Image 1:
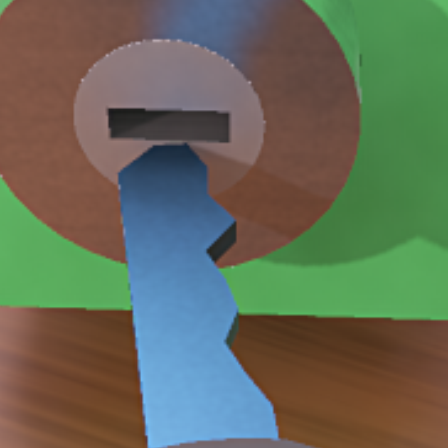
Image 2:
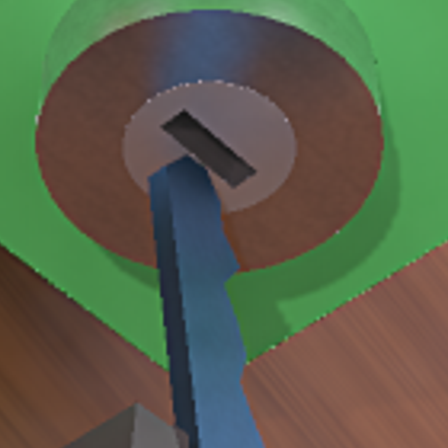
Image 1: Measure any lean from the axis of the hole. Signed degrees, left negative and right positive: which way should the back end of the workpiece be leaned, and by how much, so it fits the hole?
-9°

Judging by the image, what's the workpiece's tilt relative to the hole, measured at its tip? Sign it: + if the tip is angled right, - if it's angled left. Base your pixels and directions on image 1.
-9°

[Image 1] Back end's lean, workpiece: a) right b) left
a

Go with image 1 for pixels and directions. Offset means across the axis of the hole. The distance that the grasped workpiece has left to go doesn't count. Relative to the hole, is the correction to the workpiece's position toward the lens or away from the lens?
Toward the lens

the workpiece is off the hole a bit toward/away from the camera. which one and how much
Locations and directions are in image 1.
away, 2.5 mm
